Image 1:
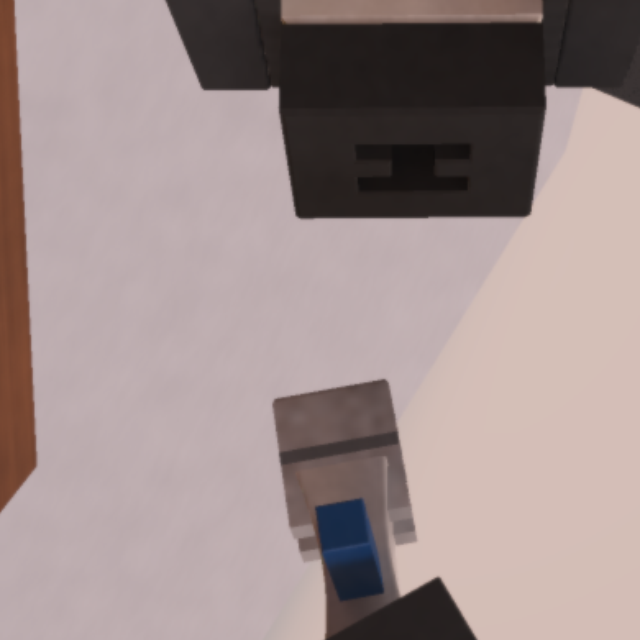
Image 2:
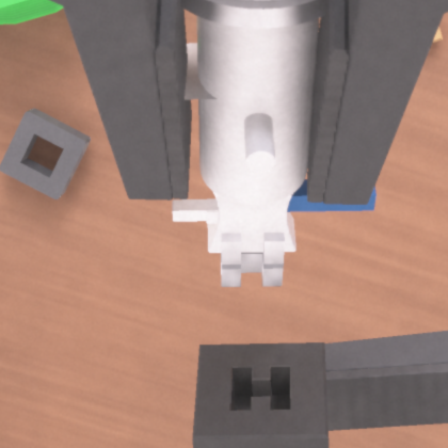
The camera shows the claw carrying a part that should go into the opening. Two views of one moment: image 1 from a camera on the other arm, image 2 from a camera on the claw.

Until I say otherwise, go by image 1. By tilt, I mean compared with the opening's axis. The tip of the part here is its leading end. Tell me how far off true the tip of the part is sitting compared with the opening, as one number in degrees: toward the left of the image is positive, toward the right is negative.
9°
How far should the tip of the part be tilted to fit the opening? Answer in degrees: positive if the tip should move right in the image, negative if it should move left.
+9°
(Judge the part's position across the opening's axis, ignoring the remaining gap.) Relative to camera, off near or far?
Far
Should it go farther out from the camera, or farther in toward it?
Farther in toward the camera, 1 mm.
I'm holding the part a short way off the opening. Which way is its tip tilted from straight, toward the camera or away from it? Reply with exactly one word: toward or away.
away
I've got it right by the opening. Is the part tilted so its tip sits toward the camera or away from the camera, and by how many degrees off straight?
Tip away from the camera, 4°
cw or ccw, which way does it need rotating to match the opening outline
cw
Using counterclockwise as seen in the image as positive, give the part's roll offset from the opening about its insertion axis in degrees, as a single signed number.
3
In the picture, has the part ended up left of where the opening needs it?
Yes
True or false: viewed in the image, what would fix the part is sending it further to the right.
True
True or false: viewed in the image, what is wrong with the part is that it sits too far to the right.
False
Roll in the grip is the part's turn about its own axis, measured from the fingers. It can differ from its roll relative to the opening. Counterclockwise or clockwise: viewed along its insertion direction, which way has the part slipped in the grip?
It has slipped counterclockwise in the grip.
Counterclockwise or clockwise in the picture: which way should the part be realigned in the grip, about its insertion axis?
clockwise
